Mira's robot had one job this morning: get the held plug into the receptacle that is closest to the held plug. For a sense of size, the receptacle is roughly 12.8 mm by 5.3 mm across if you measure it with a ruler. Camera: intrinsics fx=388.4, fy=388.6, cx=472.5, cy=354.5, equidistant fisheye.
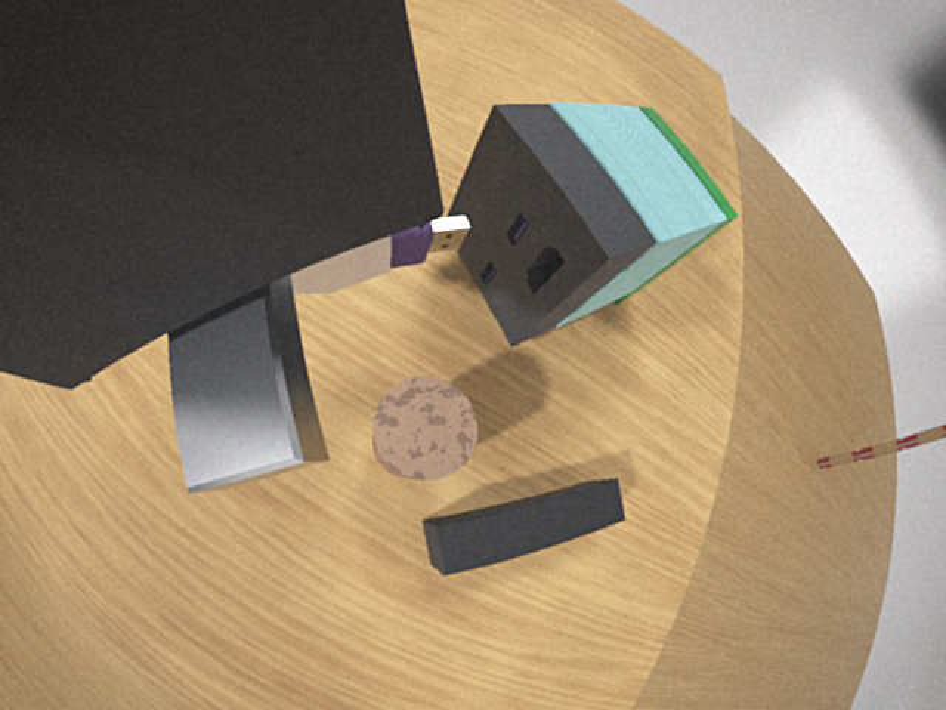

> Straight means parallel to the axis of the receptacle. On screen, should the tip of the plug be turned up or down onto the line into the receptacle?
up

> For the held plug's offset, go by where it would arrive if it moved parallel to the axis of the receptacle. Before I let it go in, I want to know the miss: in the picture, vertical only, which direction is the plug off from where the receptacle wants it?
Up

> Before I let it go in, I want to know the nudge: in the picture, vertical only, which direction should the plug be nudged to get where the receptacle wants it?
Down

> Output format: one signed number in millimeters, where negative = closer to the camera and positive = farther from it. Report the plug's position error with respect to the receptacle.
2.0

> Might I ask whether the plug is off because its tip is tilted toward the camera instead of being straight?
Yes

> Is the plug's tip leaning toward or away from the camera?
It's leaning toward the camera.

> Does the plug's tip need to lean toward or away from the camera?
It needs to lean away from the camera.
